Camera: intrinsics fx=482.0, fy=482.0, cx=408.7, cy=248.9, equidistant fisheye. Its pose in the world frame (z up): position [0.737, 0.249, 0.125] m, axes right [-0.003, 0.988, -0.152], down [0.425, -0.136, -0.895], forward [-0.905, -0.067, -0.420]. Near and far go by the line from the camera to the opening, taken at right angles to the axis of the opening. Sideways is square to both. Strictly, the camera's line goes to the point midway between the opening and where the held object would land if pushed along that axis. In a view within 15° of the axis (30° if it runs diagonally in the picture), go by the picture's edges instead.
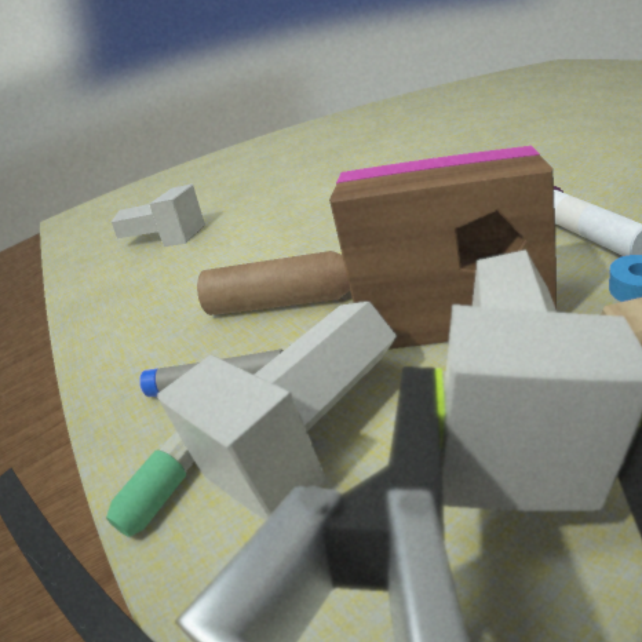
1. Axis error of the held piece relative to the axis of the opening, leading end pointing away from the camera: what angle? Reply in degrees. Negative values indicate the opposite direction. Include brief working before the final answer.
If it were straight, the held piece would be seen about 31° from end-on
It's seen about 25° from end-on
Its back end leans 31 - 25 = 6° closer to the camera, so its leading end points farther from the camera
Answer: 6

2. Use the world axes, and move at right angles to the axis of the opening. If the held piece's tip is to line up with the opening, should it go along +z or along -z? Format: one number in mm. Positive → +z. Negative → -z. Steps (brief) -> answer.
Move right ≈ -1.8 mm, along [0.00, 0.97, 0.23]
Move farther from the camera ≈ -5.3 mm, along [0.00, 0.23, -0.97]
z: -1.8 × 0.23 + -5.3 × -0.97 = 4.7 mm
Answer: 4.7

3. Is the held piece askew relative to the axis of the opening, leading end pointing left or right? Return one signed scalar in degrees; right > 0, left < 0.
3

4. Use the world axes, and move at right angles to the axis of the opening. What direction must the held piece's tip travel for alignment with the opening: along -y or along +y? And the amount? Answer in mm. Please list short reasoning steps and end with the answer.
Move right ≈ -1.8 mm, along [0.00, 0.97, 0.23]
Move farther from the camera ≈ -5.3 mm, along [0.00, 0.23, -0.97]
y: -1.8 × 0.97 + -5.3 × 0.23 = -3.0 mm
Answer: 3.0 mm -y

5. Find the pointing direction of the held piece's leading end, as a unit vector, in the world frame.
[-0.99, 0.08, -0.09]

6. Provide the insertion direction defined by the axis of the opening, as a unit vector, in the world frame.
[-1.00, 0.00, 0.00]

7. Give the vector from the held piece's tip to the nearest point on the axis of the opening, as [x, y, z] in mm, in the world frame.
[0.0, -3.0, 4.8]

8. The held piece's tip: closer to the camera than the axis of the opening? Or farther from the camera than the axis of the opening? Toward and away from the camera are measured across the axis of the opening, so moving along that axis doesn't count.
farther

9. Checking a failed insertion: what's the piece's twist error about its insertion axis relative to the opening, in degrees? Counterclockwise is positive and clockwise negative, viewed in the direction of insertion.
-11°

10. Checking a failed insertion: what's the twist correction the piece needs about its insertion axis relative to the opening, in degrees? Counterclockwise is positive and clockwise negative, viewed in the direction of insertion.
11°

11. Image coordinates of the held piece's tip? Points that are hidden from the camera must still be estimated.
[507, 284]

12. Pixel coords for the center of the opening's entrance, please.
[488, 245]

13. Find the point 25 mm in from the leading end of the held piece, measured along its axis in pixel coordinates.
[514, 318]

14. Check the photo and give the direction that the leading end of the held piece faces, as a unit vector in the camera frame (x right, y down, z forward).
[0.10, -0.35, 0.93]

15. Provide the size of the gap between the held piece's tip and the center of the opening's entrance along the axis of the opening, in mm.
22.9

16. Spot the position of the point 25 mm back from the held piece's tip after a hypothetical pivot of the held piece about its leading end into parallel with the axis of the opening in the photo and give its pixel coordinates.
[521, 323]

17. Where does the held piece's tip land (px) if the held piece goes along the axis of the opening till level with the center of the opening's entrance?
[497, 255]

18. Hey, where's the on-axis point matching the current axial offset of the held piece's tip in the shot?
[498, 273]

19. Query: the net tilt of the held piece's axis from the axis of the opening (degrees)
7
